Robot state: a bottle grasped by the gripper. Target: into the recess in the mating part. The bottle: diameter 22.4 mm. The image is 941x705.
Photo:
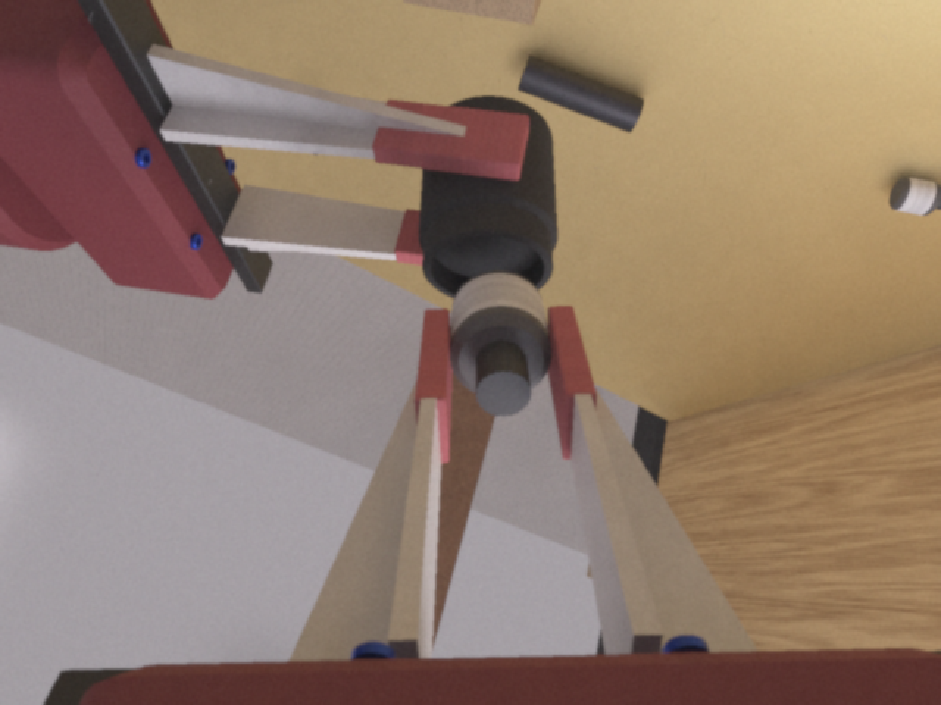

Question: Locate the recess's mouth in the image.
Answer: [487, 271]
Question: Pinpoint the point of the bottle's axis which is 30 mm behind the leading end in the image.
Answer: [502, 376]
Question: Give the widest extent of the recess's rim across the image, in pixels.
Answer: 114 px
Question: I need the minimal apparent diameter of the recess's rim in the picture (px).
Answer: 64 px
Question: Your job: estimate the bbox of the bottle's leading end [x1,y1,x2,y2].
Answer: [460, 274, 534, 339]
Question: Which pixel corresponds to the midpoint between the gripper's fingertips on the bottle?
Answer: [499, 336]
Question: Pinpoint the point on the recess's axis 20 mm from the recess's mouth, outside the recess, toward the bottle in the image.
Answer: [487, 341]
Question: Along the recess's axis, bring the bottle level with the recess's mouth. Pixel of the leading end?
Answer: [497, 277]
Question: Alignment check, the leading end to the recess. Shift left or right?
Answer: Left
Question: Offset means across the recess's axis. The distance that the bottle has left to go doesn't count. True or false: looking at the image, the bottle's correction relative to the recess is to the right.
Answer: False
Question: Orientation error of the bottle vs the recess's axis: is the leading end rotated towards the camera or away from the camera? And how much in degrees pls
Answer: Away, 30 degrees
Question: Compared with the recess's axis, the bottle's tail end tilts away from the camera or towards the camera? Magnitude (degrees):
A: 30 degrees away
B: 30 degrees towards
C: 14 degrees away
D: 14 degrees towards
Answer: B
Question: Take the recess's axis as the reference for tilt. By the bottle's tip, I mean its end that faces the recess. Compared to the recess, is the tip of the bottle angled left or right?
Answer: Left.
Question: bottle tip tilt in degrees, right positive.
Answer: -2
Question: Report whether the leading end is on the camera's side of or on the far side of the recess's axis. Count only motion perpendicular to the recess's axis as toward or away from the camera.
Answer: Far side
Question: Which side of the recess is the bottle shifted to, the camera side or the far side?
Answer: The far side, 3 mm.
